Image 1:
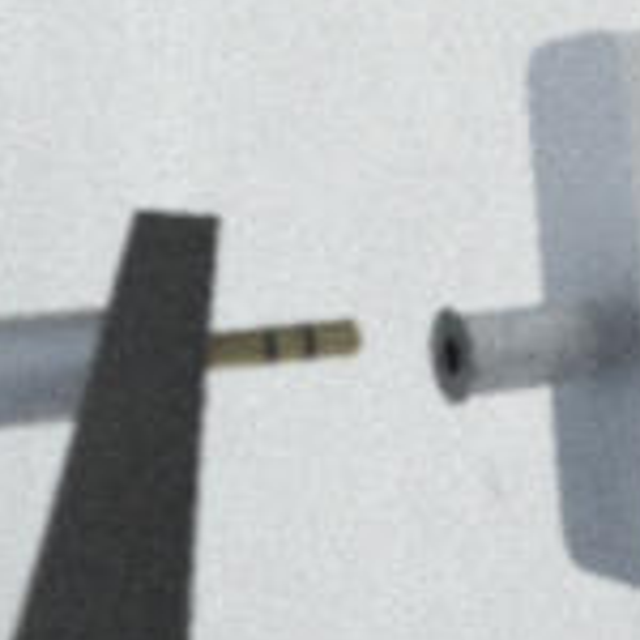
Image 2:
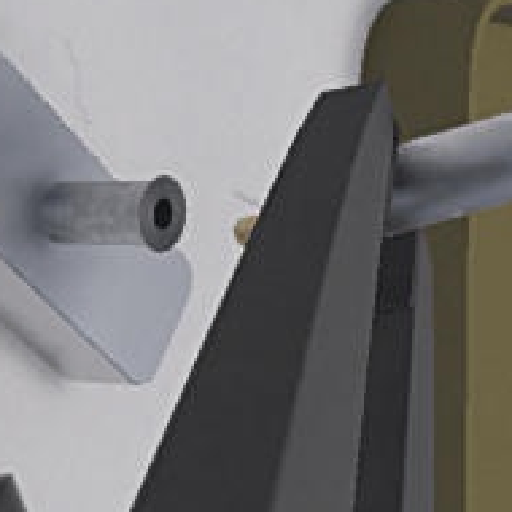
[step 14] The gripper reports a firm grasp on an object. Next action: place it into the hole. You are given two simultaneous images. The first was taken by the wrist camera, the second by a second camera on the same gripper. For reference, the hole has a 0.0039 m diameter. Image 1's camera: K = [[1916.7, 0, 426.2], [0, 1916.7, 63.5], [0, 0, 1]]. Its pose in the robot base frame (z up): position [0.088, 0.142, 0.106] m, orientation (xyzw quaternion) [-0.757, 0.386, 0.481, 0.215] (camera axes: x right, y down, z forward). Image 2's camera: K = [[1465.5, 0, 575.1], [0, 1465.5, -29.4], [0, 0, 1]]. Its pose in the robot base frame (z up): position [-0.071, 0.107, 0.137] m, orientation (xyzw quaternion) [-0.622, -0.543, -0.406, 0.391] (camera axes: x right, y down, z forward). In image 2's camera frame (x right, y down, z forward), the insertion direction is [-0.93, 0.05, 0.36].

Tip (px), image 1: (360, 336)
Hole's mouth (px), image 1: (452, 356)
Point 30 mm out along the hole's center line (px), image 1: (139, 396)
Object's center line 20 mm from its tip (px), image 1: (136, 358)
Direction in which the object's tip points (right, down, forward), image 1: [0.99, -0.08, 0.14]
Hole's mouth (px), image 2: (162, 213)
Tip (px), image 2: (238, 234)
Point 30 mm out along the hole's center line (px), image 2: (385, 217)
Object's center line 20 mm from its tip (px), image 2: (396, 189)
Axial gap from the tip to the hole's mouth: 9.4 mm
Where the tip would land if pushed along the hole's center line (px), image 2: (172, 233)
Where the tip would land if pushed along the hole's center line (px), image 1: (453, 325)

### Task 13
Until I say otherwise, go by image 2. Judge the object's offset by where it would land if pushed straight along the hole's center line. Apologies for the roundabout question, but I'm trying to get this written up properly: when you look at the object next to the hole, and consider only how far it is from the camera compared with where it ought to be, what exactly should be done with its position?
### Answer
Move it closer to the camera

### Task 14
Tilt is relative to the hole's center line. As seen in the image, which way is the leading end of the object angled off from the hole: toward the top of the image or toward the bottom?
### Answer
bottom

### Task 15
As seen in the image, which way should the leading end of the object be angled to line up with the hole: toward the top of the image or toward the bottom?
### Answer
top

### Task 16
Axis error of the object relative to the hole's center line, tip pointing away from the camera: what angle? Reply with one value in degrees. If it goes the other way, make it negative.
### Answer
-9.7

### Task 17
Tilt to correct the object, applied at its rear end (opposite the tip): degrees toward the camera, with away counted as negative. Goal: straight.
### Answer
9.7°

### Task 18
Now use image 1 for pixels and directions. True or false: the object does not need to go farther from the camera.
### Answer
False

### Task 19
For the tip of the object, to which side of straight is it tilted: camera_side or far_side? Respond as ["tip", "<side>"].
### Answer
["tip", "camera_side"]

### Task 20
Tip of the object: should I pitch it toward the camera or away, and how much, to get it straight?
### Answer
Away, 18.6°
